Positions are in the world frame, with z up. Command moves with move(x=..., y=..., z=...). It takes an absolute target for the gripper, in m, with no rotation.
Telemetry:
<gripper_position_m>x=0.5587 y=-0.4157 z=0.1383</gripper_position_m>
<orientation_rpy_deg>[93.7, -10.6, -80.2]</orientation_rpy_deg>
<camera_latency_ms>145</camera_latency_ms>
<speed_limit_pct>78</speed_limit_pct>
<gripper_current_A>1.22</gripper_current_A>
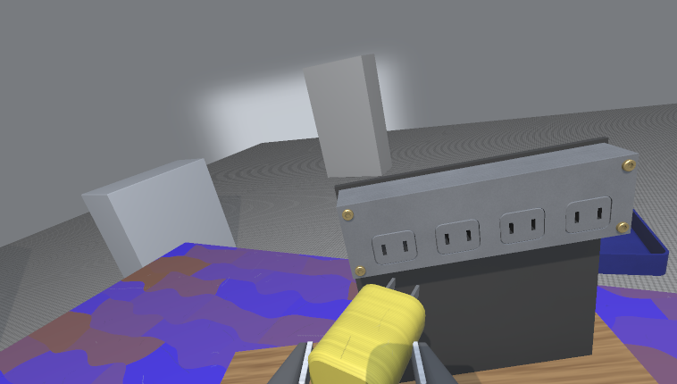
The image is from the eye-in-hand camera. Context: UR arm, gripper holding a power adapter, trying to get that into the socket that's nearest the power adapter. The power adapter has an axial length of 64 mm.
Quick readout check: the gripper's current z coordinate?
0.1383
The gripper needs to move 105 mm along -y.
move(x=0.5587, y=-0.5207, z=0.1383)
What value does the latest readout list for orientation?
[93.7, -10.6, -80.2]
